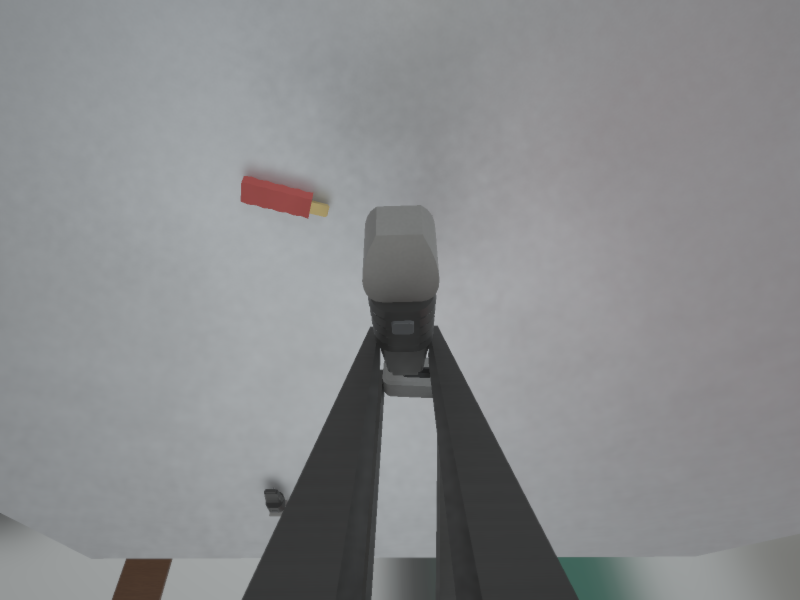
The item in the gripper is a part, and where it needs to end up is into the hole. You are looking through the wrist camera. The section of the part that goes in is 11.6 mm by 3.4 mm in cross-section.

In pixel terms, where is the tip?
(405, 371)
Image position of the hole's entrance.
(417, 372)
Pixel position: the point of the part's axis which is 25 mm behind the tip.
(404, 346)
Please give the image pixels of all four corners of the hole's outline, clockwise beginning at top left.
(403, 366), (430, 368), (430, 377), (403, 376)
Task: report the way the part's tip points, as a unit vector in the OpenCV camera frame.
[0.03, 0.54, 0.84]
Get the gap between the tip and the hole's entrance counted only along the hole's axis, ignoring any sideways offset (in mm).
10.4
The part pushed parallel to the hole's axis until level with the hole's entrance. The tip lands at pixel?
(405, 381)
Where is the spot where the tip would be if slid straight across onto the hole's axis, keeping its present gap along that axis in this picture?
(417, 362)
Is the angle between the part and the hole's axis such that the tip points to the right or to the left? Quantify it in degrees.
0.5 degrees right
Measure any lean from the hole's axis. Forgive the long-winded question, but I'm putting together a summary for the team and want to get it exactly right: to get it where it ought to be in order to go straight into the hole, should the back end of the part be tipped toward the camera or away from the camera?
Away
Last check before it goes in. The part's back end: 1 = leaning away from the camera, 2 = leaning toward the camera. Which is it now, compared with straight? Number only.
2
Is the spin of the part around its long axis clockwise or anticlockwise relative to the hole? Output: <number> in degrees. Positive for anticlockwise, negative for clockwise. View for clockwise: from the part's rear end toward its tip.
3.6
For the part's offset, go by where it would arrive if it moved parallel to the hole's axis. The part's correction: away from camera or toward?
Away from the camera.
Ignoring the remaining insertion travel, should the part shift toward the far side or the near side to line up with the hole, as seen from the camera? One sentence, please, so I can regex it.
It should shift toward the far side.
